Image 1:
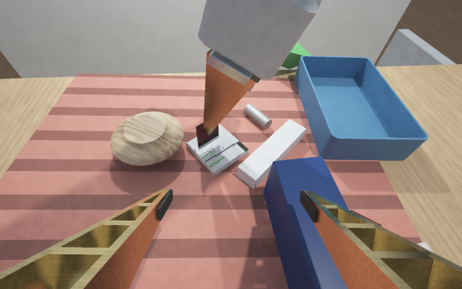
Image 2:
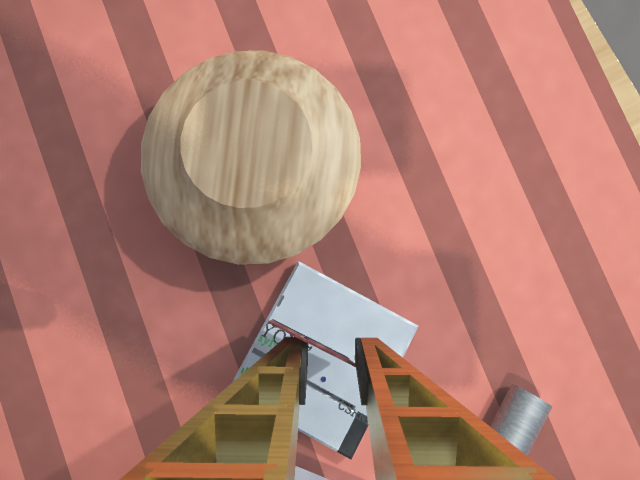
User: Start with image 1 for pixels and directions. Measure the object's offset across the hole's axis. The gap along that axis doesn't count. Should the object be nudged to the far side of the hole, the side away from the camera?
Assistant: No
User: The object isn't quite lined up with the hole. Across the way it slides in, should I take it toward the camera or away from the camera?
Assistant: toward
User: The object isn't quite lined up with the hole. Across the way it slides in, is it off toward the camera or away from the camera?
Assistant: away
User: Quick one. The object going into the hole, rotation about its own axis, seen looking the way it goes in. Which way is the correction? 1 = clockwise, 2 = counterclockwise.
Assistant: 1
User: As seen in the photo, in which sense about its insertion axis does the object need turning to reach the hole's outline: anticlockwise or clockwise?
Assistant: clockwise
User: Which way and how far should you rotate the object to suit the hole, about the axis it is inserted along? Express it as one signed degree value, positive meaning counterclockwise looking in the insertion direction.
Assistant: -2°
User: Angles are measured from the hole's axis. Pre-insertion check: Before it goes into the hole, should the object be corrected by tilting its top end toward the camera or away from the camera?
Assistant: Its top end should be tilted 3° toward the camera.
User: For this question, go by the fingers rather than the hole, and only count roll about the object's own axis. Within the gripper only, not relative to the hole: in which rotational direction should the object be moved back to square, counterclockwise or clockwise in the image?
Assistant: Counterclockwise
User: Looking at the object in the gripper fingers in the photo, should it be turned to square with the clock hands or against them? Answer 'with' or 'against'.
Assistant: against
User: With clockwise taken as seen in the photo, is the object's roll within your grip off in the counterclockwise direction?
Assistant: No
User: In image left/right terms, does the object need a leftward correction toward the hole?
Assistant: No
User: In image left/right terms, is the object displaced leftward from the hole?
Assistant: Yes
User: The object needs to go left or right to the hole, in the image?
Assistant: Right
